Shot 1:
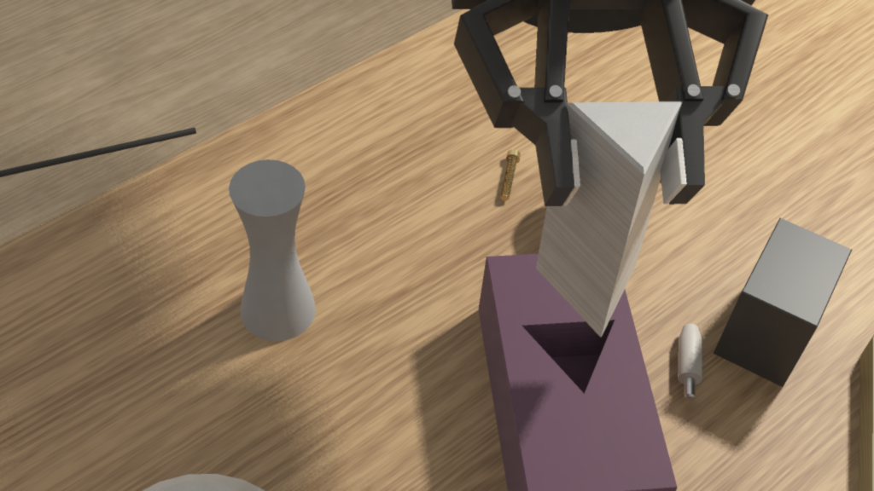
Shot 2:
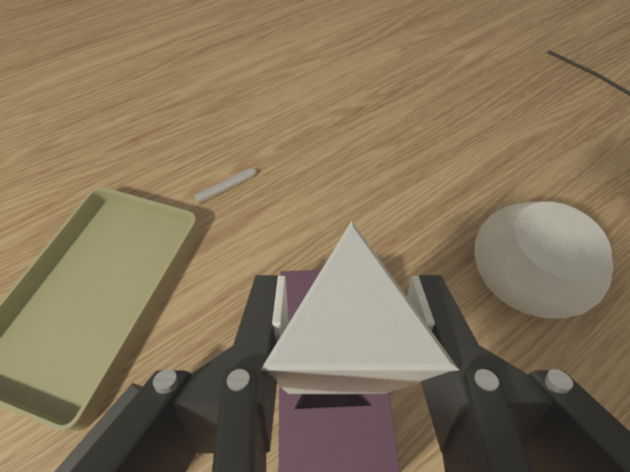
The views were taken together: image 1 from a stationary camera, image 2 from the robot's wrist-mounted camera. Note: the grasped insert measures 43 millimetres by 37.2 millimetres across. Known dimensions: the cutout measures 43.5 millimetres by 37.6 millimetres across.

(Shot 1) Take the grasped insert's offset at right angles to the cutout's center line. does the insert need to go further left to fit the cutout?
yes

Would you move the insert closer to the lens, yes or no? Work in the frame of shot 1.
No

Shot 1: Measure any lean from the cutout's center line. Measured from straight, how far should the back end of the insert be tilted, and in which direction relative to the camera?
3.1°, toward the camera

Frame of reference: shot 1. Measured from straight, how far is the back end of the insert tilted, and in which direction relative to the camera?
3.1°, away from the camera

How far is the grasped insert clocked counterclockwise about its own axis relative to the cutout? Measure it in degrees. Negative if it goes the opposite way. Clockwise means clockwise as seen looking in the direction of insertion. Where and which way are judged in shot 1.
-2.4

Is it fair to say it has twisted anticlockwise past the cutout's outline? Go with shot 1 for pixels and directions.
No

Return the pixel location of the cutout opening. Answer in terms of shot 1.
(573, 345)

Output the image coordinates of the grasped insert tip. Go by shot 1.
(590, 291)

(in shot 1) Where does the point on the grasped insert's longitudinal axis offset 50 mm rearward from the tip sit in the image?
(610, 209)

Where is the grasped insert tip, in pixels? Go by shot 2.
(335, 365)

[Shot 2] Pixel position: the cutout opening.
(331, 383)

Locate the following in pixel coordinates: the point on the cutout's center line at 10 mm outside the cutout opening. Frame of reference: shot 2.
(332, 380)

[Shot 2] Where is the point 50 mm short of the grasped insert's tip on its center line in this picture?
(343, 346)

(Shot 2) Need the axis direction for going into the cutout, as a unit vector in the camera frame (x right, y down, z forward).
[0.00, 0.51, 0.86]

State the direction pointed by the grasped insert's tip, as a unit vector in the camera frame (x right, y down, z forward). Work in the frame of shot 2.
[0.00, 0.46, 0.89]

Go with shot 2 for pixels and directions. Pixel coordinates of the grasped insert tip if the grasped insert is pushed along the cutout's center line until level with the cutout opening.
(331, 379)

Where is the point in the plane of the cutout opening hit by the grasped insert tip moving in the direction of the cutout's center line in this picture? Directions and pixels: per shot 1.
(574, 349)
